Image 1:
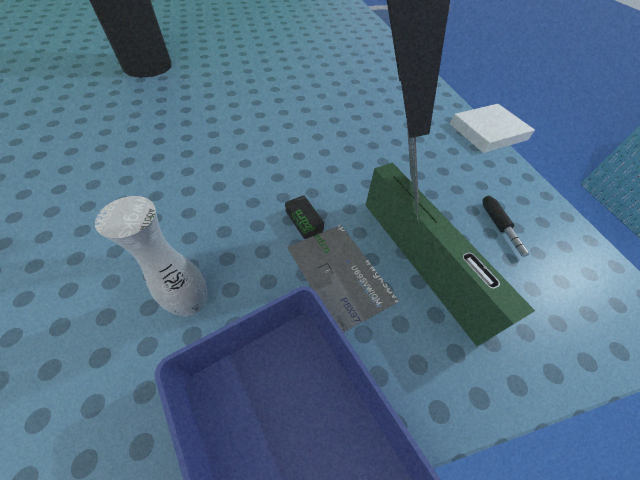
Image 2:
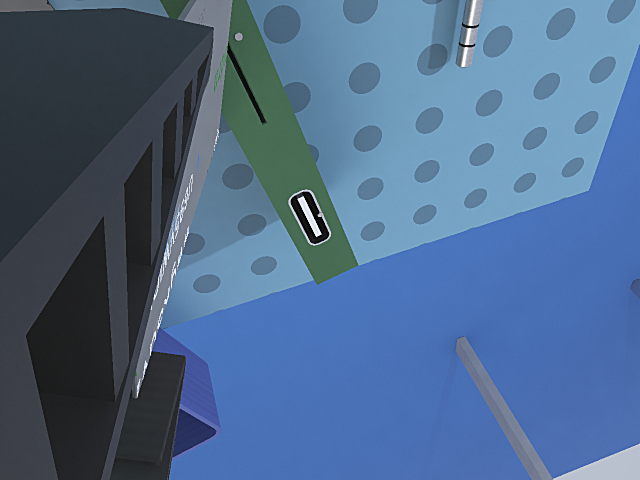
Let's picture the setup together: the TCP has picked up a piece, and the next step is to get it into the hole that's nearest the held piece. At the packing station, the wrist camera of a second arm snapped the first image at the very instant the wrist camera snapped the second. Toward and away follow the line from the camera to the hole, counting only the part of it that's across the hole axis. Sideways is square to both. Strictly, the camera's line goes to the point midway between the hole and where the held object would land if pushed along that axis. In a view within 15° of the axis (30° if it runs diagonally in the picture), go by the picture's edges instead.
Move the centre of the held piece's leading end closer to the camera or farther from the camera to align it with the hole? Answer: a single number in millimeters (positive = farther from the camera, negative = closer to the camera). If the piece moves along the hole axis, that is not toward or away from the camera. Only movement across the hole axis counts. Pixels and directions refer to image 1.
0.2

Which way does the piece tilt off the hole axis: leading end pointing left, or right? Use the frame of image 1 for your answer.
Right

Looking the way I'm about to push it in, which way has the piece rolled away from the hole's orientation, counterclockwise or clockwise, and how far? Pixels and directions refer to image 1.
Clockwise, 31°.

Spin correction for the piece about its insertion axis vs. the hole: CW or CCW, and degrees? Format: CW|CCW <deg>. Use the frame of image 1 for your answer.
CCW 31
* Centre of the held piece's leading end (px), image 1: (414, 196)
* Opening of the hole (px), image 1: (414, 197)
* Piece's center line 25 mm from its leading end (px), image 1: (413, 171)
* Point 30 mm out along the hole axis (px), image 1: (427, 167)
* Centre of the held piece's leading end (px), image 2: (226, 45)
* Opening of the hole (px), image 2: (225, 42)
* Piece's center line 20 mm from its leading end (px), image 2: (213, 78)
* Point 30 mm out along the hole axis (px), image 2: (251, 100)
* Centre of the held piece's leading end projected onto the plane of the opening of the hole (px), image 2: (224, 43)
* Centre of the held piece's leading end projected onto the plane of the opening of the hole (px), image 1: (414, 198)

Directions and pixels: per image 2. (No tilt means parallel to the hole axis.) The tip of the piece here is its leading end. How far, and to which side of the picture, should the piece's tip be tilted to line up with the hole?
17° to the left
